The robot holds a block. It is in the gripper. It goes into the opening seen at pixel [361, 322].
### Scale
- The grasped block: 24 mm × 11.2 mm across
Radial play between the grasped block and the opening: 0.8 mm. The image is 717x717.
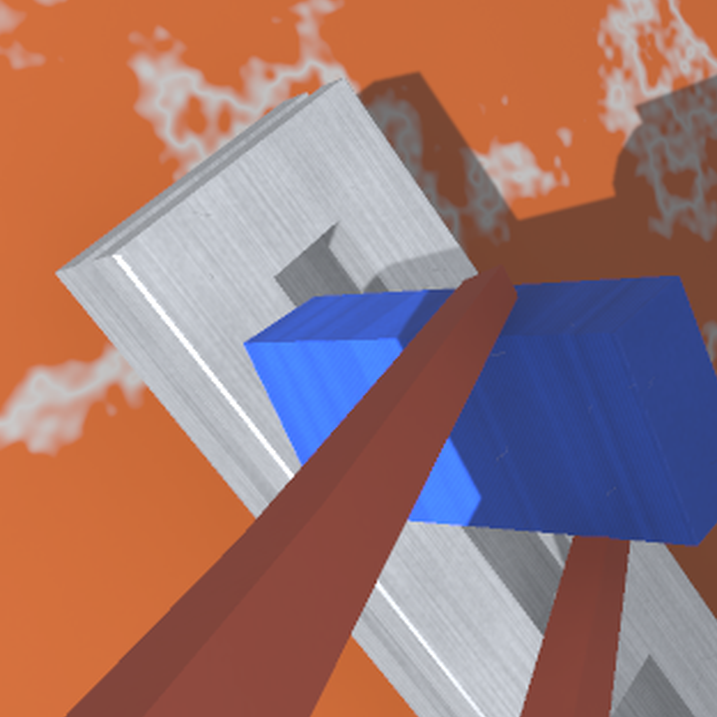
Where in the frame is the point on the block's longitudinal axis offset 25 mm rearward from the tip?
(458, 406)

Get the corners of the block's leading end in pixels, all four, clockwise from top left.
(242, 343), (313, 296), (388, 459), (323, 513)

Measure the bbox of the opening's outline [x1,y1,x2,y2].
[273, 220, 440, 423]

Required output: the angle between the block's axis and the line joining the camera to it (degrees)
37

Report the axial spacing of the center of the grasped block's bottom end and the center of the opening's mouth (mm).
12

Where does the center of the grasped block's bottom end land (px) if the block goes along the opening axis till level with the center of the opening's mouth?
(266, 411)

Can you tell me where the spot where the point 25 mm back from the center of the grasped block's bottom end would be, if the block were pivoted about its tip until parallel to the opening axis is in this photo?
(445, 386)

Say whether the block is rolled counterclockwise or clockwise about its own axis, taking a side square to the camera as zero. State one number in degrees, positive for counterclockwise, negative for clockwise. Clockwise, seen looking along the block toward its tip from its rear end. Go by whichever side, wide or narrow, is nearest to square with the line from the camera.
34

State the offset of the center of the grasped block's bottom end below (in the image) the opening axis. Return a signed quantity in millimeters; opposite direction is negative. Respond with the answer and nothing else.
10

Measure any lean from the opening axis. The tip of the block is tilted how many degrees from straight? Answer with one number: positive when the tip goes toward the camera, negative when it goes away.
+3°

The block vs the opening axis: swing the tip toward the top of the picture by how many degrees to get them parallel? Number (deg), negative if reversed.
-6

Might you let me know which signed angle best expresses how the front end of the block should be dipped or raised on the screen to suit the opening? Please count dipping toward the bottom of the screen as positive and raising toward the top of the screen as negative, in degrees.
+6°

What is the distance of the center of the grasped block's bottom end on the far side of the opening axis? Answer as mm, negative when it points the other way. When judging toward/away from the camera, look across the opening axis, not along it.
-16

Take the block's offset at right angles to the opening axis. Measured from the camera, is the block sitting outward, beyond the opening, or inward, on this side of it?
Inward

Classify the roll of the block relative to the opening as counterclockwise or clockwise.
clockwise

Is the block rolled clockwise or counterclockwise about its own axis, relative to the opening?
clockwise
